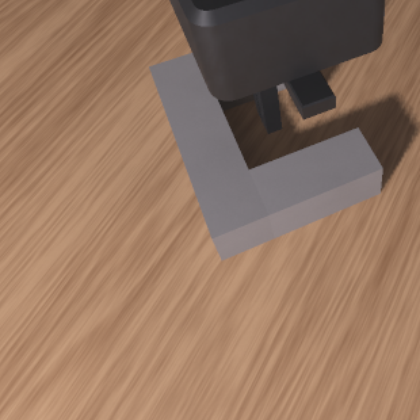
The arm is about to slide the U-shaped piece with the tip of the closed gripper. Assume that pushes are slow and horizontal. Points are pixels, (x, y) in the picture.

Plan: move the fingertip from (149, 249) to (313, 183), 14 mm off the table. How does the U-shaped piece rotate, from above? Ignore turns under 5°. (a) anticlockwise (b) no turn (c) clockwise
a
